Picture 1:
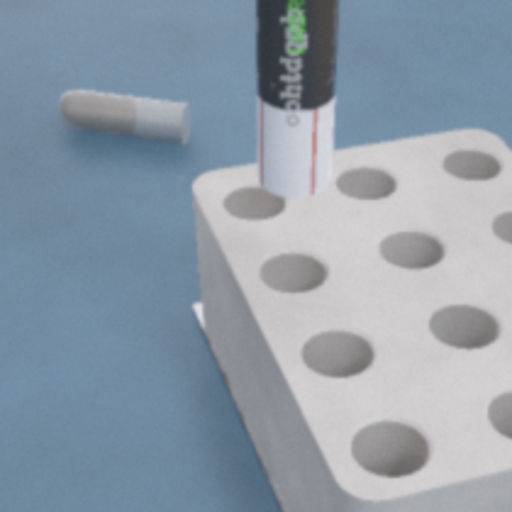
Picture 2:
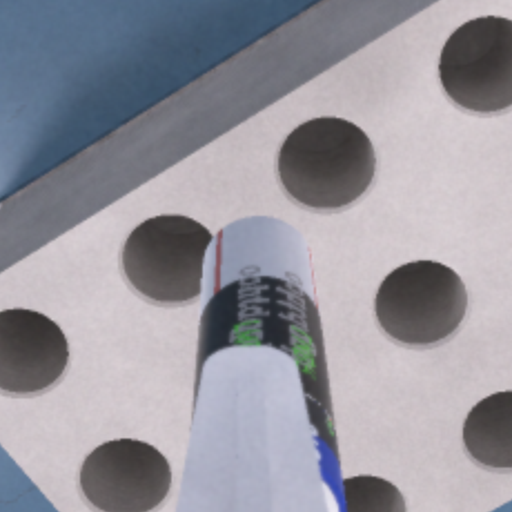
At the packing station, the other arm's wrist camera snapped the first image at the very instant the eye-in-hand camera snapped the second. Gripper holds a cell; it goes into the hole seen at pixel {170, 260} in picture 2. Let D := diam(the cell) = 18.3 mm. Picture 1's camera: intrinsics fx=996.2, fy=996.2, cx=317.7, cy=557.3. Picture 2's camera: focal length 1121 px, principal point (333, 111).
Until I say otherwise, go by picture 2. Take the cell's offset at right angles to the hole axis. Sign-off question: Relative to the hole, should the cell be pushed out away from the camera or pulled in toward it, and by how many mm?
Out away from the camera, 17.9 mm
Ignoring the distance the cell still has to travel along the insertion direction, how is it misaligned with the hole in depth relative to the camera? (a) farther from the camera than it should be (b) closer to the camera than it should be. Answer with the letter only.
b
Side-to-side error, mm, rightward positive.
15.9 mm
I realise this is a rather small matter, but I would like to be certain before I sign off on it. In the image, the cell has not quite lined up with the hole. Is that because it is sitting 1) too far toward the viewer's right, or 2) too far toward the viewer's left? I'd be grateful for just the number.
1
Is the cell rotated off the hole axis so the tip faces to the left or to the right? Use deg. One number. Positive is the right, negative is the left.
0
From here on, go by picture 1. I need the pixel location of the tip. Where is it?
(294, 178)
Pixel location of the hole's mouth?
(337, 351)
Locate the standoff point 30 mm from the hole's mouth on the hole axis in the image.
(343, 255)
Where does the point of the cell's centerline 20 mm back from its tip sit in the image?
(295, 100)
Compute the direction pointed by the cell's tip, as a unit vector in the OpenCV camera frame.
[-0.04, 0.62, 0.79]
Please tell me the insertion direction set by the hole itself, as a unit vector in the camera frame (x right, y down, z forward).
[-0.03, 0.62, 0.79]
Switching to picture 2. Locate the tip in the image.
(258, 265)
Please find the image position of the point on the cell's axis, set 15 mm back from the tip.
(259, 308)
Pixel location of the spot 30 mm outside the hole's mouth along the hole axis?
(160, 334)
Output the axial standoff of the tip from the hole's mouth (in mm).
37.7 mm
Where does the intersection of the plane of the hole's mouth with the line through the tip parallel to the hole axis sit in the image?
(255, 182)
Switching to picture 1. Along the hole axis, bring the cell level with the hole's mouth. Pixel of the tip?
(293, 302)
